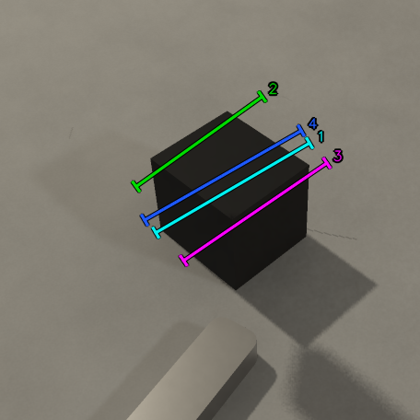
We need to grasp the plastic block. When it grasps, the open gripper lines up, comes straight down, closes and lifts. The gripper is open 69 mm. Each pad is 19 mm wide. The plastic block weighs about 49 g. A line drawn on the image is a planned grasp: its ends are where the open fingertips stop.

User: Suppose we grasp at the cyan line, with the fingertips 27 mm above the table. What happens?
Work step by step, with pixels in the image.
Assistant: Open fingertips: (155, 232) and (309, 143)
Way in: clear.
The fingers overlap it by 10 mm from their tips.
Width at the pads: 37 mm
Once gripped, the pads press on it about 5° from head-on.
Weight: about 49 g
Center of mass: (231, 198), 3 mm horizontally from the middle of where it's gripped
The pads can hold that.
Answer: It's held firmly, and lifts cleanly.
